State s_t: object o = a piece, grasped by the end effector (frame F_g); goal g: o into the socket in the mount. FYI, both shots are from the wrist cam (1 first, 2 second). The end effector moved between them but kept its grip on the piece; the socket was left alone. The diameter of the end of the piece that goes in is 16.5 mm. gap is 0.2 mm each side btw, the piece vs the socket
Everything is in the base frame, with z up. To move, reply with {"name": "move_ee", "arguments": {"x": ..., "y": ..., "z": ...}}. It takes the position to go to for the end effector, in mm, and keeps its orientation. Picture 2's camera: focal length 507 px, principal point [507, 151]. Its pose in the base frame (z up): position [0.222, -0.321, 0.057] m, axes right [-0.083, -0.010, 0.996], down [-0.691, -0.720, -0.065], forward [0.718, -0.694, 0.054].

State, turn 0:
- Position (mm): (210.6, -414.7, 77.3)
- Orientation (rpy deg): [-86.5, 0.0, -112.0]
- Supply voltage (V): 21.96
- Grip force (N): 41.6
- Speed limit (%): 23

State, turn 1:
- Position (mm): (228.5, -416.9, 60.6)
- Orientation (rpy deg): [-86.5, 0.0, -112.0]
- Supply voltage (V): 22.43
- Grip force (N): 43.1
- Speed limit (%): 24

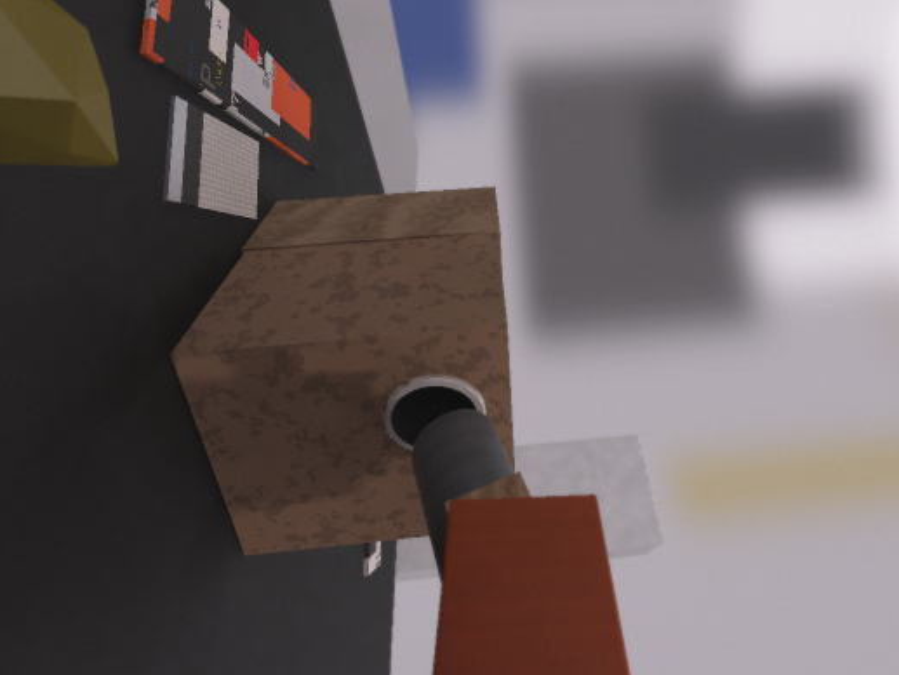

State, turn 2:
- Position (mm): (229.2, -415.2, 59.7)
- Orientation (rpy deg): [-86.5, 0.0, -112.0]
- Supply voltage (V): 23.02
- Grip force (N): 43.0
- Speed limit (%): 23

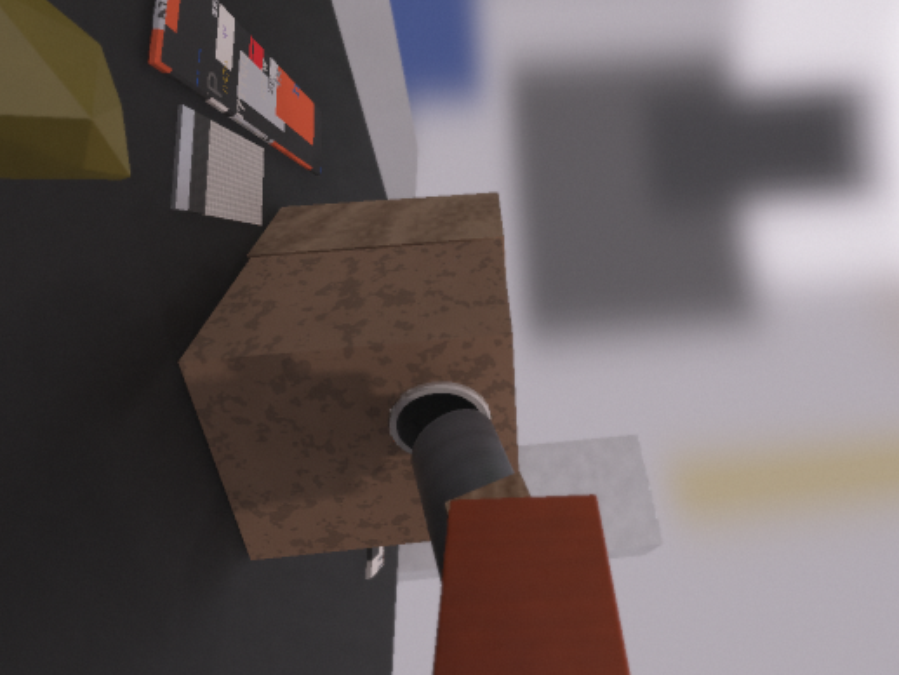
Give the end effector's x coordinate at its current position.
229.2 mm
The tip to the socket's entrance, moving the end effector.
{"name": "move_ee", "arguments": {"x": 232.6, "y": -415.5, "z": 57.1}}
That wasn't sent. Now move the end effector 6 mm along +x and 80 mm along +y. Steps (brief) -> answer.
Now at (229.2, -415.2, 59.7)
Move by (6.0, 80.0, 0.0)
x: 229.2 + 6.0 = 235.2
y: -415.2 + 80.0 = -335.2
z: 59.7 + 0.0 = 59.7
Answer: {"name": "move_ee", "arguments": {"x": 235.2, "y": -335.2, "z": 59.7}}
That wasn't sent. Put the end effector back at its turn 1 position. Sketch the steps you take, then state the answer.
Now at (229.2, -415.2, 59.7)
Move by (-0.7, -1.7, 0.9)
x: 229.2 - 0.7 = 228.5
y: -415.2 - 1.7 = -416.9
z: 59.7 + 0.9 = 60.6
Answer: {"name": "move_ee", "arguments": {"x": 228.5, "y": -416.9, "z": 60.6}}
